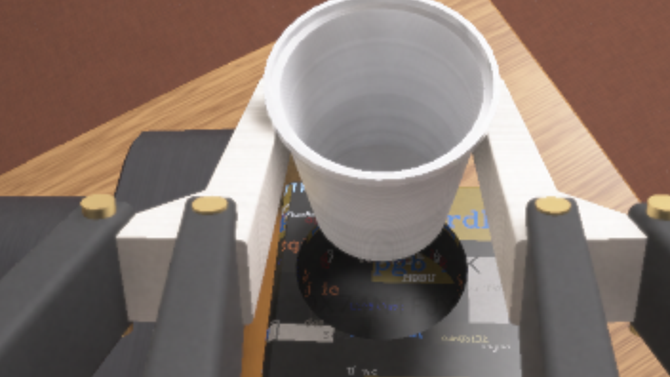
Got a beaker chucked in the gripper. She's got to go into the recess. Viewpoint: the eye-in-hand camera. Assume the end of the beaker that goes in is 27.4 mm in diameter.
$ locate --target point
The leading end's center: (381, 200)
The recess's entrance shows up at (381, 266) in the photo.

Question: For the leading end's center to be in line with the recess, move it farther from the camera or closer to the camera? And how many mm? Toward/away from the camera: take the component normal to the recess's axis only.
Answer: 10 mm closer
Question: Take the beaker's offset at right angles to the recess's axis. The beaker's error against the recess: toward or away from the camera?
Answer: Away
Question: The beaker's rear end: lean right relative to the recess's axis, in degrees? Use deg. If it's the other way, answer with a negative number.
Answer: 0
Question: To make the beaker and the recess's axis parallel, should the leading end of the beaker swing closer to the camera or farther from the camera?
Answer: closer
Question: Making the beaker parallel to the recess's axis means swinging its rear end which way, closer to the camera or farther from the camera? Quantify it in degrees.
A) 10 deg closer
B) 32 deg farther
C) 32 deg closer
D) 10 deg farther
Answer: D
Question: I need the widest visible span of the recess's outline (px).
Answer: 171
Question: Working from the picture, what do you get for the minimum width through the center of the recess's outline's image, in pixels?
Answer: 139
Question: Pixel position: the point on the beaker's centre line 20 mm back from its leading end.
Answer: (381, 145)
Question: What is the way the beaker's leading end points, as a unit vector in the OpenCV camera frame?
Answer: [-0.01, 0.58, 0.81]
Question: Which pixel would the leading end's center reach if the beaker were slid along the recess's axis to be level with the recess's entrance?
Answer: (381, 226)
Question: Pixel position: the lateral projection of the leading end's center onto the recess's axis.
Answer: (382, 239)
